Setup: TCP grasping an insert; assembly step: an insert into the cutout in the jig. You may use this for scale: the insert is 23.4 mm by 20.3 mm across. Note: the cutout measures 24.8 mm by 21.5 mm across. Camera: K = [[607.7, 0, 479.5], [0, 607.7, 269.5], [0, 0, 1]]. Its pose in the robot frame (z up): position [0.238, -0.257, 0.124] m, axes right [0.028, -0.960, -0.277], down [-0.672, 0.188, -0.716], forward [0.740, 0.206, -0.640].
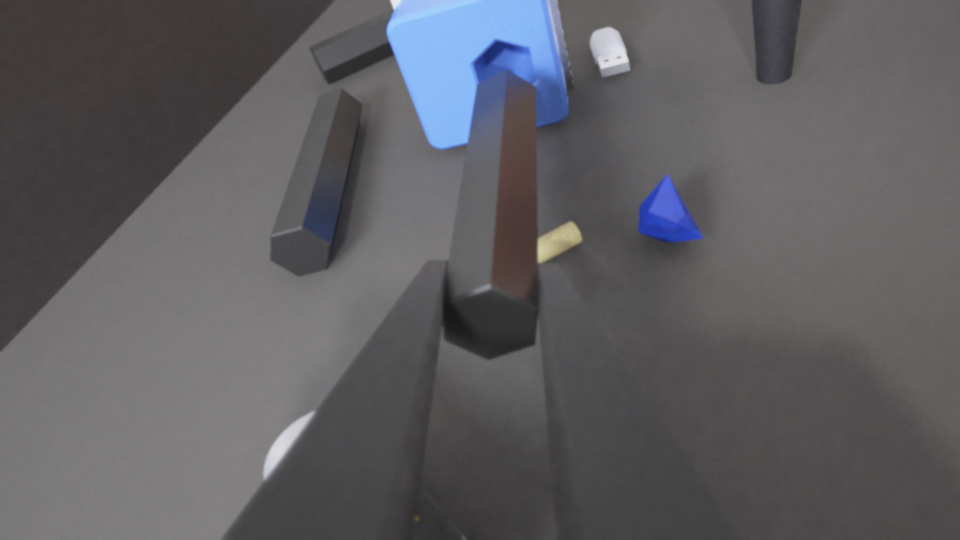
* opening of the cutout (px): (505, 73)
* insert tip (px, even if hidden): (505, 100)
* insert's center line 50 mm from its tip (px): (500, 177)
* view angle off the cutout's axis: 25°
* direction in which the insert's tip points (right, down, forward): [0.06, -0.65, 0.76]
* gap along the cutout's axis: 20 mm
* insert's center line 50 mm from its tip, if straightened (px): (503, 181)
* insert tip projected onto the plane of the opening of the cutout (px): (506, 75)
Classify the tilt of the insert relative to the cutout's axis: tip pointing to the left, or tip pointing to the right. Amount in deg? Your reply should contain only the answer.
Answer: right, 1°
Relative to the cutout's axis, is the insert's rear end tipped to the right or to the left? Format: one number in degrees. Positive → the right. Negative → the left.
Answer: -1
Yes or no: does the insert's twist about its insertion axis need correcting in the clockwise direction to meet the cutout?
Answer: No
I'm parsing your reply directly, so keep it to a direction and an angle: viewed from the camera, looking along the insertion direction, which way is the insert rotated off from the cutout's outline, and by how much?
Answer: clockwise 16°
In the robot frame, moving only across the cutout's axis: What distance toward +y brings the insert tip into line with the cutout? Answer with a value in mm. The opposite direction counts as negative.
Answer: 0
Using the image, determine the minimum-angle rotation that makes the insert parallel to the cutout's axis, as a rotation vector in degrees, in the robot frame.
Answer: [0, -2, 0]
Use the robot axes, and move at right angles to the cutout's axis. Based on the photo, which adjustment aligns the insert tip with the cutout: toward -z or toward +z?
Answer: +z
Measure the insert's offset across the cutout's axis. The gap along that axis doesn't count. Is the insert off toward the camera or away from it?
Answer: away
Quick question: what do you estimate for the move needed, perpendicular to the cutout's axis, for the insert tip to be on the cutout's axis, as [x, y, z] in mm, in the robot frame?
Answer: [0.0, 0.3, 1.1]
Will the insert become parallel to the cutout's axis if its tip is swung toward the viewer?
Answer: yes
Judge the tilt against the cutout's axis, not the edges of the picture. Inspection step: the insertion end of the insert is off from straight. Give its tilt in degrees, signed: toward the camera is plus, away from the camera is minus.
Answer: -2°
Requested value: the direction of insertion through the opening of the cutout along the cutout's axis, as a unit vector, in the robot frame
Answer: [1.00, -0.02, 0.00]
